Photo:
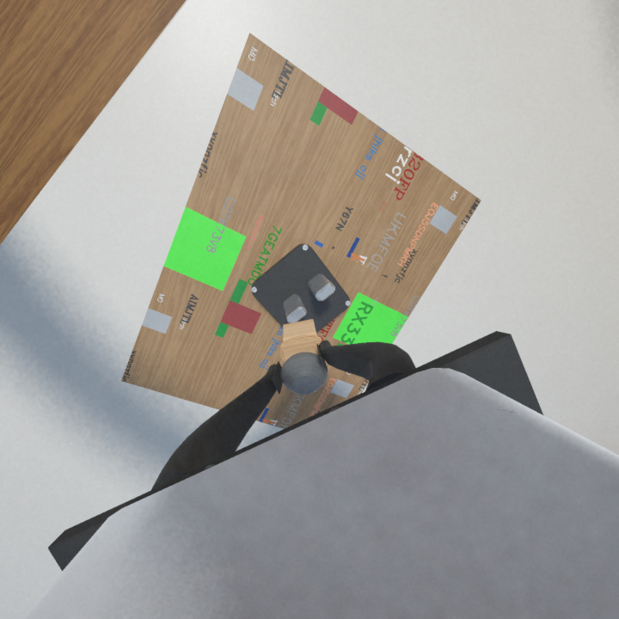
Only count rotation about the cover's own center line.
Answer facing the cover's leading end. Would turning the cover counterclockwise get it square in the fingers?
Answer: No
